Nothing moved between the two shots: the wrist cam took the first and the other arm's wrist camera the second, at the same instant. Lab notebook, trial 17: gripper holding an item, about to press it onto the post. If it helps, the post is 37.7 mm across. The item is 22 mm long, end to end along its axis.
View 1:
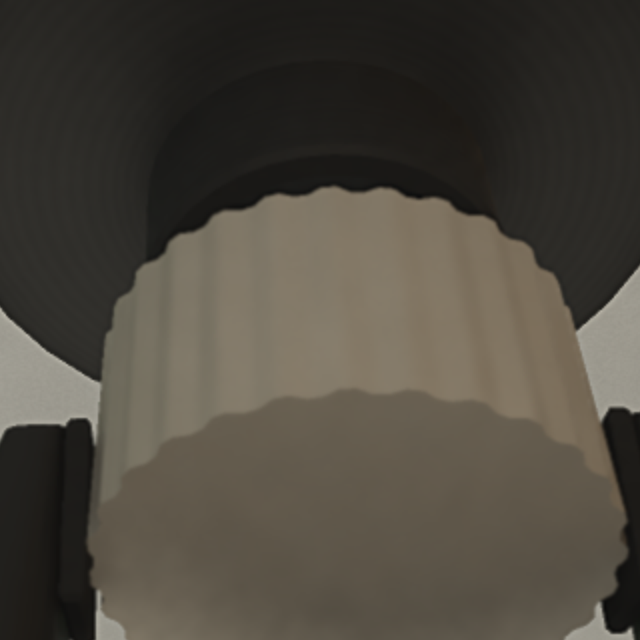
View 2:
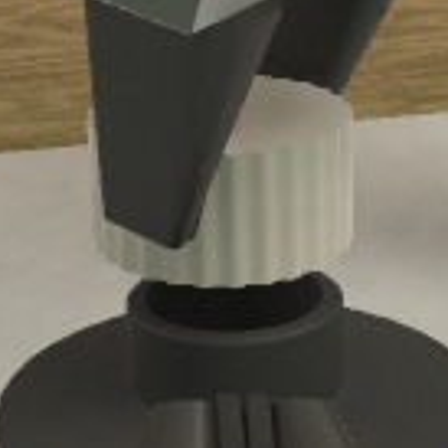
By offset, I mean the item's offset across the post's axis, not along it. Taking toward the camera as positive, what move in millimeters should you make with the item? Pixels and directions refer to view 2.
1 mm
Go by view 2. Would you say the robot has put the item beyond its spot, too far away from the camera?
Yes
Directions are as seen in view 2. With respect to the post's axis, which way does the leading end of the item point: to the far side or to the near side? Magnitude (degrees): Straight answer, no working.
2° to the far side
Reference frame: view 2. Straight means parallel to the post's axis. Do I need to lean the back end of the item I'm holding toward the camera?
No.
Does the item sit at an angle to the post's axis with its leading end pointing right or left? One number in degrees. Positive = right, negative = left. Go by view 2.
-1
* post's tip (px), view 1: (327, 292)
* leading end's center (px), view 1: (337, 361)
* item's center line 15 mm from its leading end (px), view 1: (349, 495)
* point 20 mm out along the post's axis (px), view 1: (346, 448)
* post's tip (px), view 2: (233, 293)
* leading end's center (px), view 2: (221, 232)
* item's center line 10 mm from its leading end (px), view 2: (220, 177)
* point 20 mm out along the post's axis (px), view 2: (228, 183)
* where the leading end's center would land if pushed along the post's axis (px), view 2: (224, 292)
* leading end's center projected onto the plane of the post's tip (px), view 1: (328, 280)
